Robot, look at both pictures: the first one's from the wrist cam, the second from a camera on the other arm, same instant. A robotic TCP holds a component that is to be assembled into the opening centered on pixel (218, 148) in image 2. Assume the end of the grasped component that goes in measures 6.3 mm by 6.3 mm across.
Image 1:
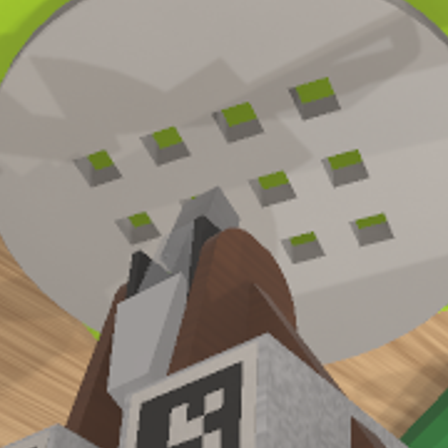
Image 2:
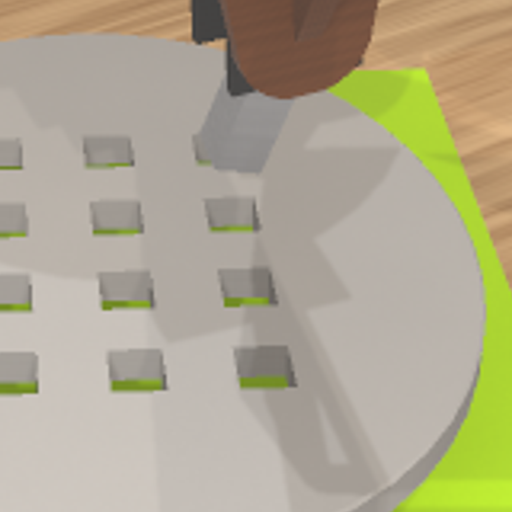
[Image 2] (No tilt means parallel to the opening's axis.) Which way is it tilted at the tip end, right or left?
left
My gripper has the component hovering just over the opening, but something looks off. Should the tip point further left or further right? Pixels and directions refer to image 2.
Further right.
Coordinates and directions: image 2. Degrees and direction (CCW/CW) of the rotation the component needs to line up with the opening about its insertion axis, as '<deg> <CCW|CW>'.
10 CW
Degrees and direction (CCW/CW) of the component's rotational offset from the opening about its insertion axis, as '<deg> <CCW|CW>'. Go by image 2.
10 CCW
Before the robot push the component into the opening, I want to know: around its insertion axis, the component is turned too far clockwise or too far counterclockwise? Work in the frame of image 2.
Too far counterclockwise
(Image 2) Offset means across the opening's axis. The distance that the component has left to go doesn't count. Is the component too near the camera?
Yes
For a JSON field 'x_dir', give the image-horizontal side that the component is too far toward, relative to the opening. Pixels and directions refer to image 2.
right
